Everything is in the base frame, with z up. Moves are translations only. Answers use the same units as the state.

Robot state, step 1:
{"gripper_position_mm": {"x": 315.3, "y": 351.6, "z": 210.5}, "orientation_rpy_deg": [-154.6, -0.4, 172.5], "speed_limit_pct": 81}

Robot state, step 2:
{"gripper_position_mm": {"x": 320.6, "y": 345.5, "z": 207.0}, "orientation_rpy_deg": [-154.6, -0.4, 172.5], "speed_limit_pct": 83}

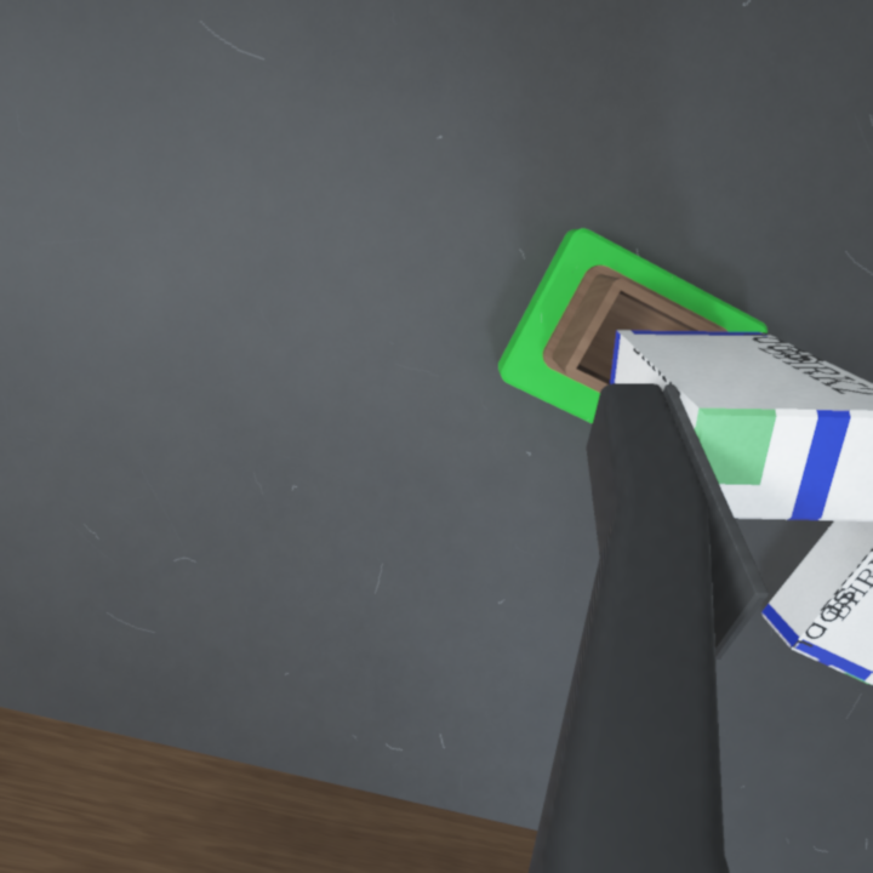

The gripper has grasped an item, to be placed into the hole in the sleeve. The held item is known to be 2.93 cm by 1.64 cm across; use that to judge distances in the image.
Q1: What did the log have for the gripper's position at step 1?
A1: {"x": 315.3, "y": 351.6, "z": 210.5}

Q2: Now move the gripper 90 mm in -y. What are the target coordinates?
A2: {"x": 320.6, "y": 255.5, "z": 207.0}
